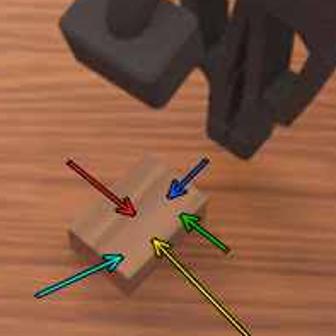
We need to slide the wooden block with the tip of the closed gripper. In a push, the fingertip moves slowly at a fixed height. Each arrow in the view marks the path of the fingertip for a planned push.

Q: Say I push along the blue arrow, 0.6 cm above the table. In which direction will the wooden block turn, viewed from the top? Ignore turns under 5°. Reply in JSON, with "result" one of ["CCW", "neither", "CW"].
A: {"result": "neither"}
